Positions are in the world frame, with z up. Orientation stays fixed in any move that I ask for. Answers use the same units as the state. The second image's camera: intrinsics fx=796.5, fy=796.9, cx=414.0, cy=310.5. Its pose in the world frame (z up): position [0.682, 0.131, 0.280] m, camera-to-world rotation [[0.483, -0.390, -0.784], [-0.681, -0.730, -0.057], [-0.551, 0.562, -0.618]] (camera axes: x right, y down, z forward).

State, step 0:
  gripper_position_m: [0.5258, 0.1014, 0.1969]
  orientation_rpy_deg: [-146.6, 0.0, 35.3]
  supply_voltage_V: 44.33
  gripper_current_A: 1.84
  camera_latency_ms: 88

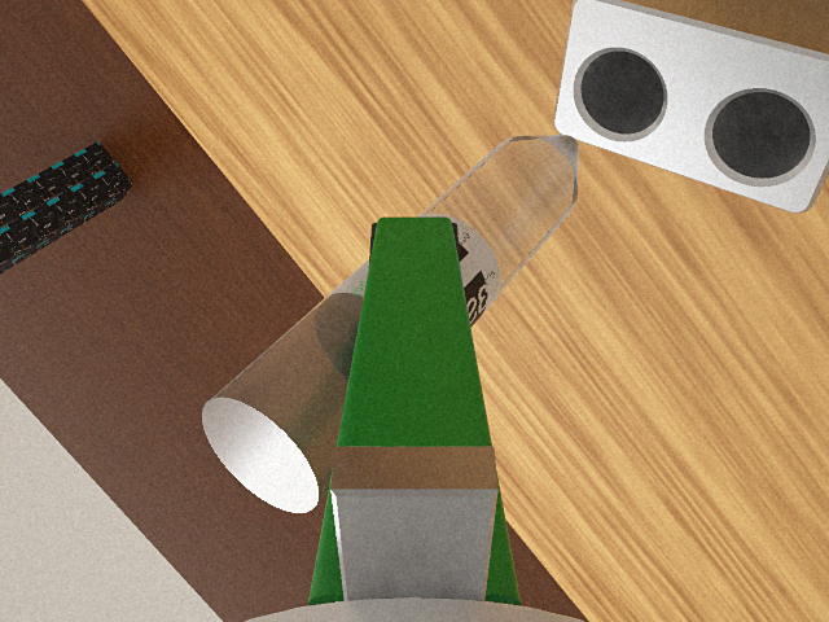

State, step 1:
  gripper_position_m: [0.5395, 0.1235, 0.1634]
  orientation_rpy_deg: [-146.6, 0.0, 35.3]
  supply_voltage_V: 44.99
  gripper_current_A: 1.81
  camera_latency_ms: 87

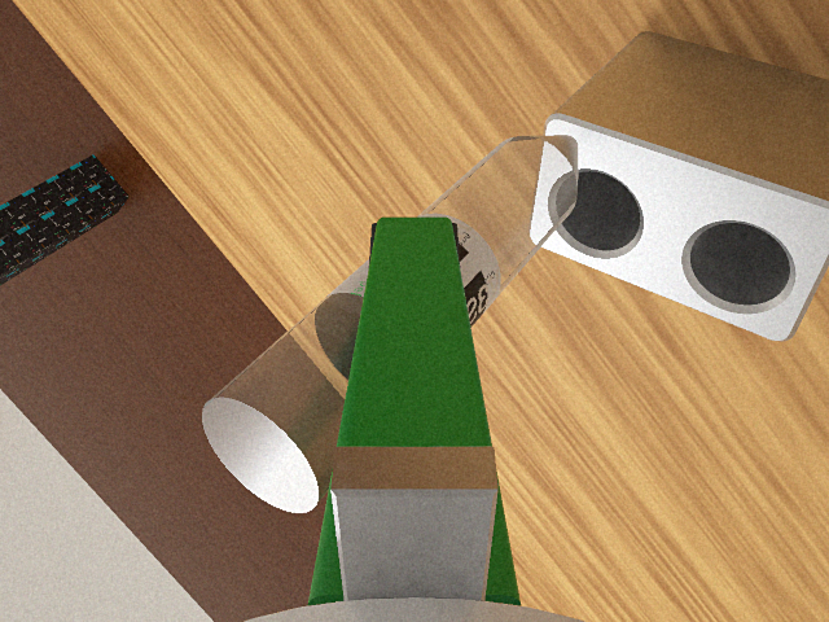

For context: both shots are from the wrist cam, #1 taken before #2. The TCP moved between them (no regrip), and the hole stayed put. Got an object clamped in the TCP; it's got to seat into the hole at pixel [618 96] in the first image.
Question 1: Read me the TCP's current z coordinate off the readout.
0.1634
